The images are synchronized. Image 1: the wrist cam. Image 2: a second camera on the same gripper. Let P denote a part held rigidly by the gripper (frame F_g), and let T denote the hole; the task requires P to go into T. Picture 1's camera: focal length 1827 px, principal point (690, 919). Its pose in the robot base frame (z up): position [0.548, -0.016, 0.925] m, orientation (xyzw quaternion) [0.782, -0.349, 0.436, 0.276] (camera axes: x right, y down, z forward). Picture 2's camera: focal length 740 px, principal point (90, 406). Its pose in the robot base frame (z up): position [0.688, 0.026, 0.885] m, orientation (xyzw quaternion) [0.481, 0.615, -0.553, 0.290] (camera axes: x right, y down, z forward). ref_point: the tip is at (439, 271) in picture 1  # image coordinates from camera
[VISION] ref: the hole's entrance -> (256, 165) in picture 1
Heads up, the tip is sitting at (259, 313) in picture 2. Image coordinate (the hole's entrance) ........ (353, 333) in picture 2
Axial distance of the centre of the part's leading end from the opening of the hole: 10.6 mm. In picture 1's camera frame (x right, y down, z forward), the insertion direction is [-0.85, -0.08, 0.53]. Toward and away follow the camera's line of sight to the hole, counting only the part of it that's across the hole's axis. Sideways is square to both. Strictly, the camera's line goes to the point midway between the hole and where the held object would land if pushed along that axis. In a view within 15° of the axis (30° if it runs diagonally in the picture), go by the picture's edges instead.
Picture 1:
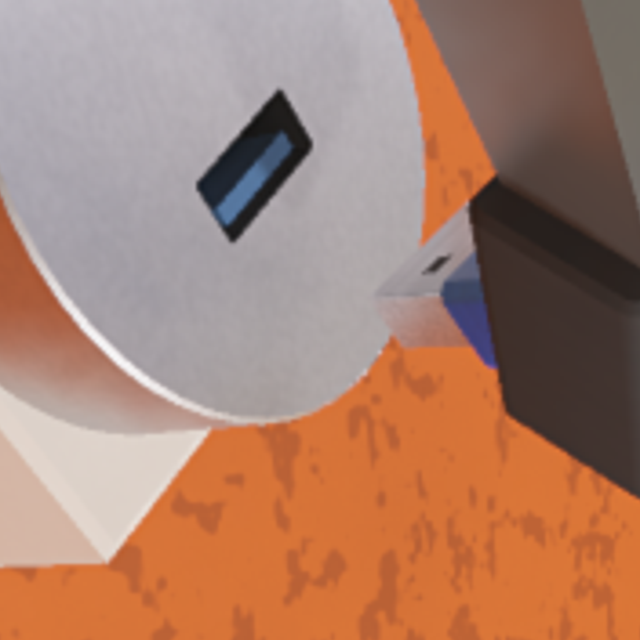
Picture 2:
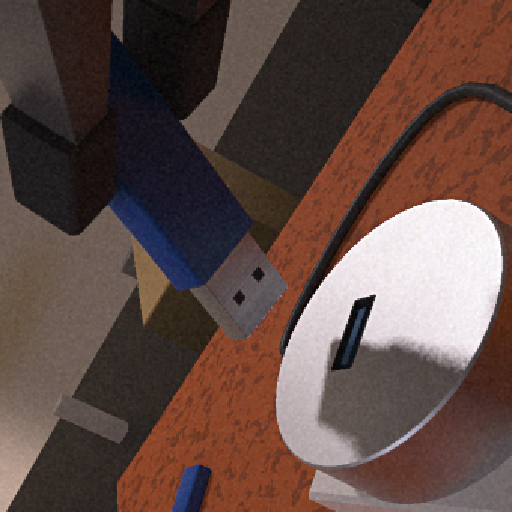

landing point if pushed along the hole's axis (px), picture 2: (310, 341)
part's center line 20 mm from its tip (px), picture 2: (185, 217)
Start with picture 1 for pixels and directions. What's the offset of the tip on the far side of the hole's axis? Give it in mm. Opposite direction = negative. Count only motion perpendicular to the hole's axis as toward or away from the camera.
+4.9
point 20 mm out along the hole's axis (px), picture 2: (247, 272)
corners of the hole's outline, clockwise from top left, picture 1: (280, 85), (315, 146), (232, 246), (193, 185)
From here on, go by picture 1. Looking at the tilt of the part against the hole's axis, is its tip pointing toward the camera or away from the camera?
away
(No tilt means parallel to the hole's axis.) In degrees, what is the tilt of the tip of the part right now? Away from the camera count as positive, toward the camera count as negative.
+20°
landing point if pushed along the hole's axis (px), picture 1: (330, 286)
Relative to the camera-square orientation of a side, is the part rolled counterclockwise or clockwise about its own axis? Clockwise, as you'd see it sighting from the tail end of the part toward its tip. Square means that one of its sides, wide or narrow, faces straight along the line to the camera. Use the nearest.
counterclockwise
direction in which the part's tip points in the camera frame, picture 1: [-0.62, -0.23, 0.75]
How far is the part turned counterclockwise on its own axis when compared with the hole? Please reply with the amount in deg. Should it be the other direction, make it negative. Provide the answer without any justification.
0
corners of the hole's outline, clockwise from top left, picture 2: (354, 299), (377, 293), (351, 368), (330, 371)
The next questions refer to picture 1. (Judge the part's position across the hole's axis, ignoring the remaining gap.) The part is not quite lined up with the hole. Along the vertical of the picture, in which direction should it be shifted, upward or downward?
Upward
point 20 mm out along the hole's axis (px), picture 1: (475, 122)
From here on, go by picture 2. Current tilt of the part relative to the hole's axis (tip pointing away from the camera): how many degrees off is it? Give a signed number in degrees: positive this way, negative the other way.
+1
